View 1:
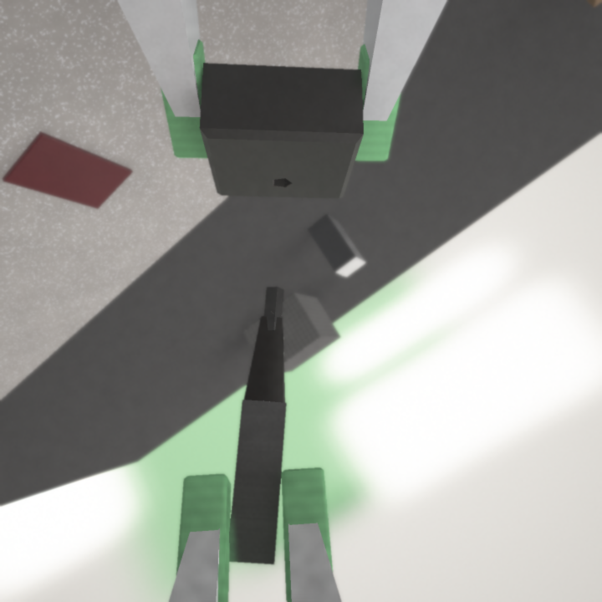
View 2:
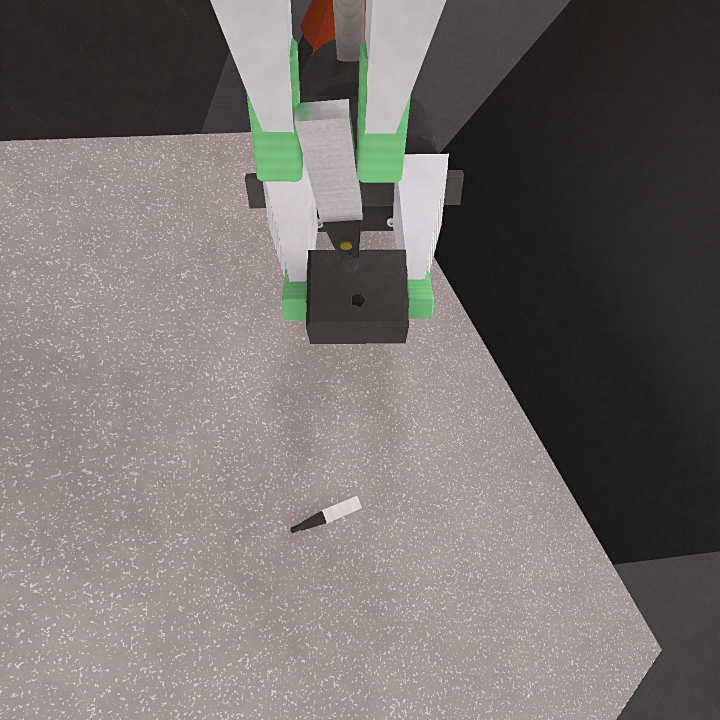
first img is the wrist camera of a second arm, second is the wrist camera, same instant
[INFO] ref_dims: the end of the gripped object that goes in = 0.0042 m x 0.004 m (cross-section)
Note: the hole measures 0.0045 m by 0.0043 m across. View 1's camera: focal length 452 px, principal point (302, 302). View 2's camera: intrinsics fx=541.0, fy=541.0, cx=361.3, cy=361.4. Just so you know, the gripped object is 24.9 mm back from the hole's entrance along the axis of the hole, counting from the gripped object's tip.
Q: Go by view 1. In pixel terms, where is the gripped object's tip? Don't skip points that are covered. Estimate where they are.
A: (274, 288)
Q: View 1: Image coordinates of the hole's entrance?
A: (281, 183)
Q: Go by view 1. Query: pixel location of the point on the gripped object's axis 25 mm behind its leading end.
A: (264, 402)
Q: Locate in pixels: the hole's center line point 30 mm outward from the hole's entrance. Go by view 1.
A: (280, 309)
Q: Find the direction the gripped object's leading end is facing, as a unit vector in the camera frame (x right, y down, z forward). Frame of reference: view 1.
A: [0.07, -0.97, 0.22]
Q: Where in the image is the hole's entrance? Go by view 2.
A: (357, 299)
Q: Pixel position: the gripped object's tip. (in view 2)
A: (351, 266)
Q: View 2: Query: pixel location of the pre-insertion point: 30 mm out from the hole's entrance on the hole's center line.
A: (356, 250)
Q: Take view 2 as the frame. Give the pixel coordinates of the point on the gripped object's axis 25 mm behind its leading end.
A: (341, 212)
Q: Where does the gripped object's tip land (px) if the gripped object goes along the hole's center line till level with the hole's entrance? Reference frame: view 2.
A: (353, 305)
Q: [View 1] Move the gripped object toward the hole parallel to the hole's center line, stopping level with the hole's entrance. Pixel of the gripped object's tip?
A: (275, 186)
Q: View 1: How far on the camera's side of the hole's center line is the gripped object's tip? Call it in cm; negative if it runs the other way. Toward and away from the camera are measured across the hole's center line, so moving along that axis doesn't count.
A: -0.19
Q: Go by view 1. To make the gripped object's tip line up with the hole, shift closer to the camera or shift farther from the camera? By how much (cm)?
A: 0.19 cm closer
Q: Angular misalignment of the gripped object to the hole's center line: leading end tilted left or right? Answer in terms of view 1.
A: Right
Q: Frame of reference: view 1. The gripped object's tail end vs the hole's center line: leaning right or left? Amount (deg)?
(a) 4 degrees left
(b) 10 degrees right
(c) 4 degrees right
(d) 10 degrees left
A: a
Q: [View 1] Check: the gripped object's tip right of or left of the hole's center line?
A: Left
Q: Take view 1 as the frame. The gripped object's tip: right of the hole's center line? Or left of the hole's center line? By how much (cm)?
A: 0.14 cm left
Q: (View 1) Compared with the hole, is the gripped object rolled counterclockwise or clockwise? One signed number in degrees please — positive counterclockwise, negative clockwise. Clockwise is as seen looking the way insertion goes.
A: 1
